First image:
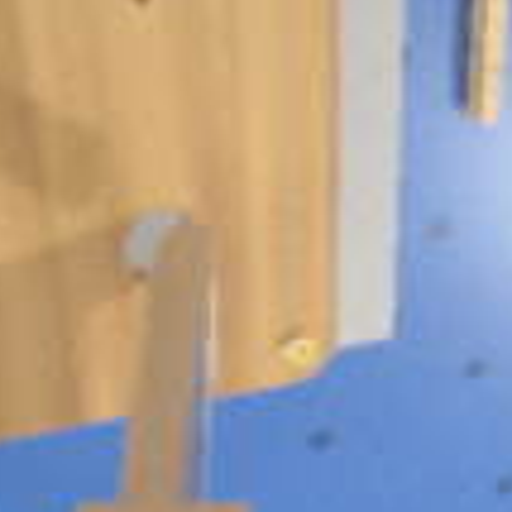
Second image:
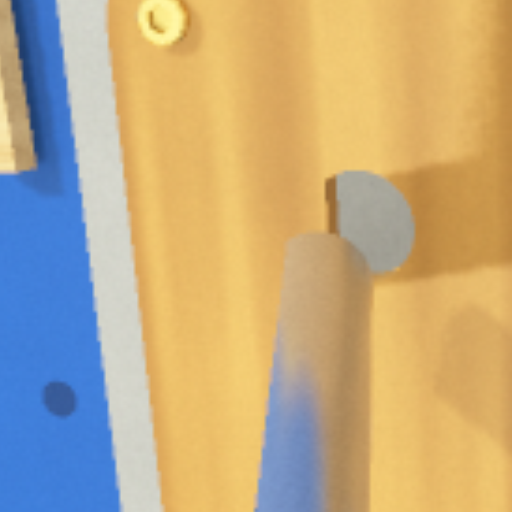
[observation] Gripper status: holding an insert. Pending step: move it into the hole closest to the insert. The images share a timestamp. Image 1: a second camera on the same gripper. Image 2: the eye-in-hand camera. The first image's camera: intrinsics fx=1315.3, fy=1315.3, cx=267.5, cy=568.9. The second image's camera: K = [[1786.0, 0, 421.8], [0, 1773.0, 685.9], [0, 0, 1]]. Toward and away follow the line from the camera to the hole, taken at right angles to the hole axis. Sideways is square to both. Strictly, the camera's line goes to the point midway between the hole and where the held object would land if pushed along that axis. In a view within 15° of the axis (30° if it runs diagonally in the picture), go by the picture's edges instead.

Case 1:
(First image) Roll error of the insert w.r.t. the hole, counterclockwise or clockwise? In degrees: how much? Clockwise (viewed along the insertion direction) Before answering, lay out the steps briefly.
Across its tip, its midline runs from [160, 261] to [223, 261]
Matched to the hole, that would run from [160, 263] to [222, 259]
So it's rolled about 4° clockwise
Answer: clockwise, 4°

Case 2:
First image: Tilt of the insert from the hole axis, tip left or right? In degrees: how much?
right, 12°

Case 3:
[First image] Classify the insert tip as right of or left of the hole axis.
right

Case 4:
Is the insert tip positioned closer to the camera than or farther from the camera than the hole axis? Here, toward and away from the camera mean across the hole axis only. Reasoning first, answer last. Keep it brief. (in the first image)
The first image: tip at [191, 261], hole at [166, 247]
The second image: tip at [319, 283], hole at [360, 227]
Let g be the gap along the axis, d the offset away from the first image's camera, and s the offset to the right in the first image
s ≈ 2.0 mm
In the first image it looks 2.6 mm out along the axis: 0.51 g + 0.86 d - 0.01 s = 2.6
In the second image it looks 1.3 mm across the axis (down is positive): -0.94 d - 0.33 s = 1.3
Solving: g = 8.7 mm, d = -2.1 mm
Answer: closer

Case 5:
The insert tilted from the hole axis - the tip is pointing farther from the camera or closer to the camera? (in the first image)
farther

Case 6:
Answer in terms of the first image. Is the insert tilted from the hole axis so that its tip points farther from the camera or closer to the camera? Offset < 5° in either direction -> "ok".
farther
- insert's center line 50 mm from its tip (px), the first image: [173, 498]
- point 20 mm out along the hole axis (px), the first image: [209, 335]
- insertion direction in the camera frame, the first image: [-0.29, -0.64, 0.71]
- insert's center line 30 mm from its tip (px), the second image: [306, 451]
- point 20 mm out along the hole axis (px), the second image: [286, 289]
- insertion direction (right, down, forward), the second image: [0.25, -0.46, 0.85]
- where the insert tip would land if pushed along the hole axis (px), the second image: [349, 256]
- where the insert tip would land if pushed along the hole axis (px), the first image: [173, 226]
